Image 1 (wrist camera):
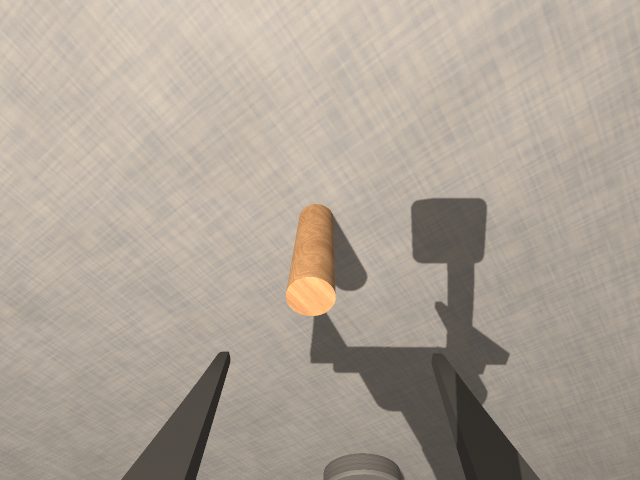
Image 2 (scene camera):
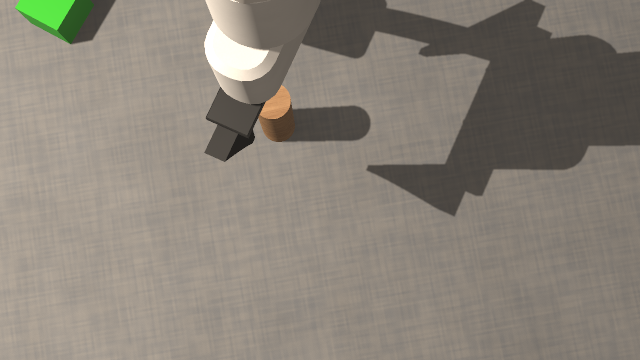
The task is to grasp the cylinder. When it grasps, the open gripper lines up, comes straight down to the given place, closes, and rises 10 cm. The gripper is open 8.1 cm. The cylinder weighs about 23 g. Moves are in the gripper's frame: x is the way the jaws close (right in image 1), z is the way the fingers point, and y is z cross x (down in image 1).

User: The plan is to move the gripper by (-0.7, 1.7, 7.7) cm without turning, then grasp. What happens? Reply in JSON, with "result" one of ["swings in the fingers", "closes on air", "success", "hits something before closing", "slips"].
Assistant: {"result": "closes on air"}

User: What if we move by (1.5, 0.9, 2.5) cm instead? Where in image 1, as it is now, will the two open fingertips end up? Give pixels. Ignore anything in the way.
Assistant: (276, 327) and (447, 328)

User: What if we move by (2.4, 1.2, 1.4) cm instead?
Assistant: (292, 350) and (473, 352)

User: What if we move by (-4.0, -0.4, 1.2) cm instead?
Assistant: (144, 325) and (332, 326)

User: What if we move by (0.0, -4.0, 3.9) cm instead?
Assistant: (239, 223) and (422, 223)
